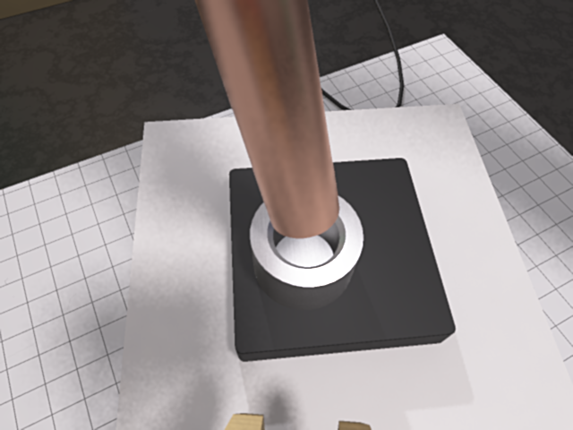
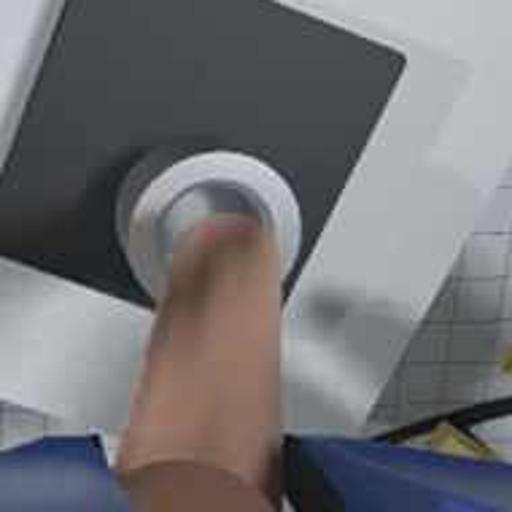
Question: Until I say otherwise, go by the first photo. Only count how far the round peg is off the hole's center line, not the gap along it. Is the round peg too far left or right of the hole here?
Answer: left

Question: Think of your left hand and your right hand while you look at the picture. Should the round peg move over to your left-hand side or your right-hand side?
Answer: It should move over to the right-hand side.

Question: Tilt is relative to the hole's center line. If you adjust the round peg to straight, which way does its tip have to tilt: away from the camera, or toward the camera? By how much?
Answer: Away from the camera, 10 degrees

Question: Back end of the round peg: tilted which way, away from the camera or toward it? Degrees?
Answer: Away from the camera, 10°

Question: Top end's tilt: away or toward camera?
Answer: away

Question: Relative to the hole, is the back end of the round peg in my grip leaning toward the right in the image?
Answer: No
